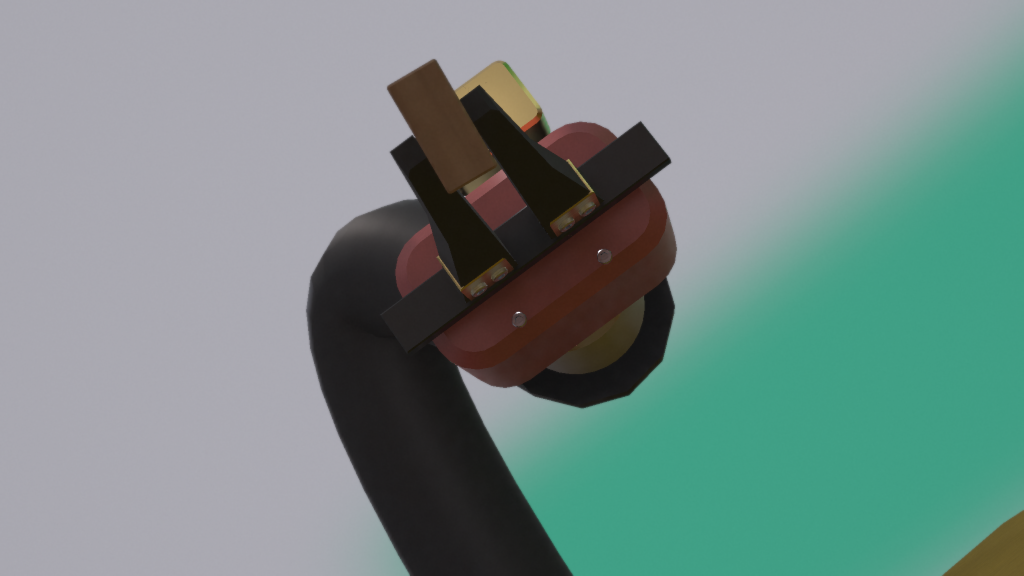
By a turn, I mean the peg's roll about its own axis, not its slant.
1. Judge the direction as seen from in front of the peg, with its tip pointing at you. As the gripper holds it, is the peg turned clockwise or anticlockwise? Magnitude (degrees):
6° clockwise
